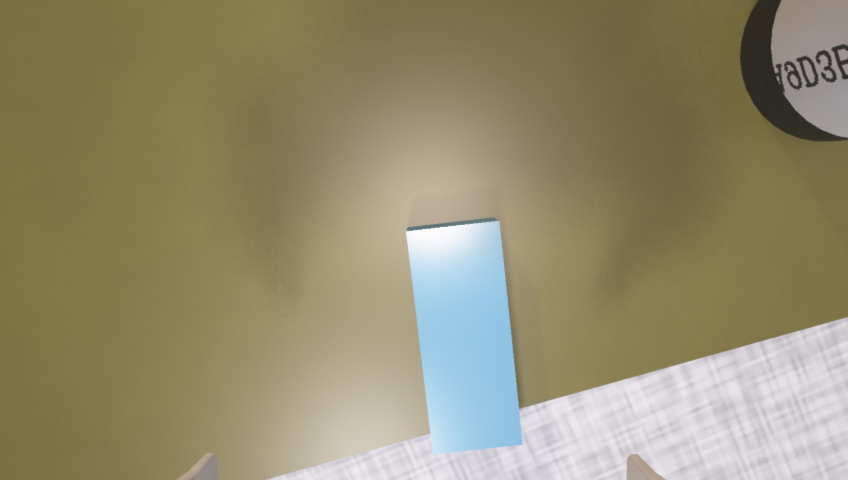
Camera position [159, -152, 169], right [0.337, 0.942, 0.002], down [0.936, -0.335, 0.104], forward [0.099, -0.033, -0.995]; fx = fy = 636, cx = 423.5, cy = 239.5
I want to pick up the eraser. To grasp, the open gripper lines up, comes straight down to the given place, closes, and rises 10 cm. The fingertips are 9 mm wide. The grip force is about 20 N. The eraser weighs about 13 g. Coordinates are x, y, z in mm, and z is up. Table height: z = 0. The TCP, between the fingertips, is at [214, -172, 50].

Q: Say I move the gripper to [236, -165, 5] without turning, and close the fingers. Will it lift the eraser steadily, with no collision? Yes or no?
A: No

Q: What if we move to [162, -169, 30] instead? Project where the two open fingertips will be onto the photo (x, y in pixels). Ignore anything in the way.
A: [171, 211] and [538, 212]
